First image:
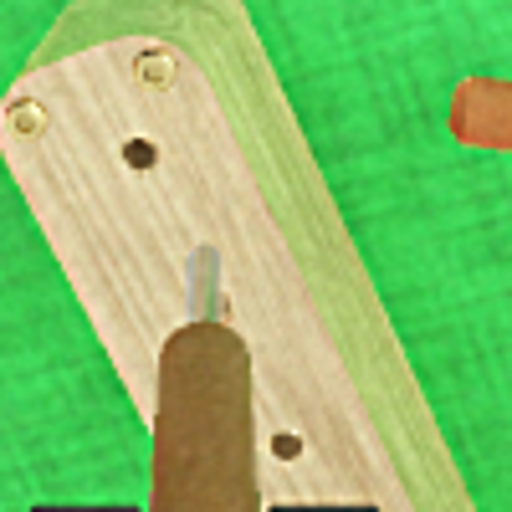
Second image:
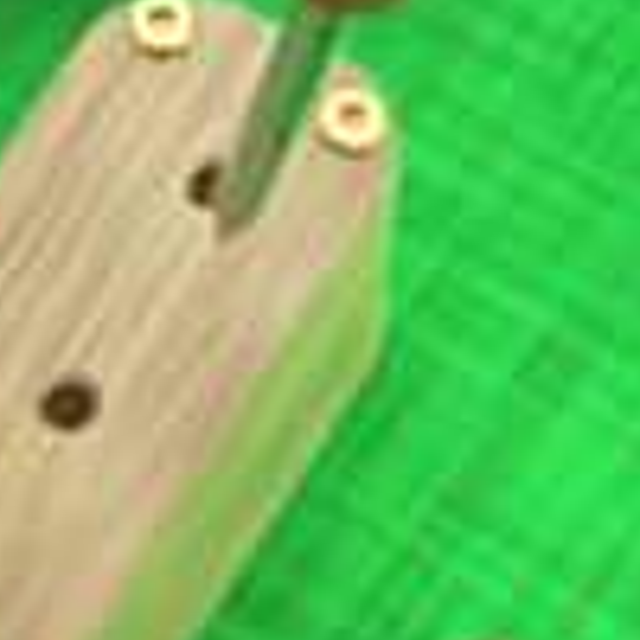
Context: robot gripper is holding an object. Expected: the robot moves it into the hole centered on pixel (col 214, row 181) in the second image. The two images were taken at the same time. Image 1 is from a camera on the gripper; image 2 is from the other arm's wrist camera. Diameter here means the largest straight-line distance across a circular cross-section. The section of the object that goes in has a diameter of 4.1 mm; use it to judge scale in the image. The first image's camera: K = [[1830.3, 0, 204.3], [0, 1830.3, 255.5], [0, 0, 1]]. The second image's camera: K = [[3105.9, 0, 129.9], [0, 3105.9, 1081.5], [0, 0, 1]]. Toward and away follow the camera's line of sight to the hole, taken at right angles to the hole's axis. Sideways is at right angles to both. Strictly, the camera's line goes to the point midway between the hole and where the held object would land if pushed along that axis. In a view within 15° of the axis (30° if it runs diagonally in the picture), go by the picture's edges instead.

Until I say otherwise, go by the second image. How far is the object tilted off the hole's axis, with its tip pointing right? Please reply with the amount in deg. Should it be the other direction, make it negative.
-12
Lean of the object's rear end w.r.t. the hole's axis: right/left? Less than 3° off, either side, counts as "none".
right
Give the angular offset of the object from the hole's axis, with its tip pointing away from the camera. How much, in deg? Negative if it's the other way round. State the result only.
+3
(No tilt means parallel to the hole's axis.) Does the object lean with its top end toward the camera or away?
toward
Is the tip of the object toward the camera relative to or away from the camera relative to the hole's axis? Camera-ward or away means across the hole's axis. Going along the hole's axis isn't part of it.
toward
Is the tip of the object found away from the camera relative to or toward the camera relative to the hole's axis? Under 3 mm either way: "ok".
toward
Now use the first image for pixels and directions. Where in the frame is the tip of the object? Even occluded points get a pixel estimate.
(204, 244)
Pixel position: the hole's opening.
(138, 156)
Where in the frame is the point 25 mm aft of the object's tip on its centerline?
(204, 313)
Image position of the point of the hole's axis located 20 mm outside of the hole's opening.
(107, 224)
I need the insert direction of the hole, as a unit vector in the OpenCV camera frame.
[0.16, -0.45, 0.88]
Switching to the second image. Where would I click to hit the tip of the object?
(220, 241)
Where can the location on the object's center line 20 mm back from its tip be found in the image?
(277, 110)
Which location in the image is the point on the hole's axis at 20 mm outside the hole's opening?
(212, 41)
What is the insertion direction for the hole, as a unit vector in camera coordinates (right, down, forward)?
[0.03, 0.27, 0.96]
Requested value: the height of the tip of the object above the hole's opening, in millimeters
11.0
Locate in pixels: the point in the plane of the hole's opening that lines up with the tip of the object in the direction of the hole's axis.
(220, 311)
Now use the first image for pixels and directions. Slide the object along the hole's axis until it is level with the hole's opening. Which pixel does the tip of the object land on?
(218, 206)
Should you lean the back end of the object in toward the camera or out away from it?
away
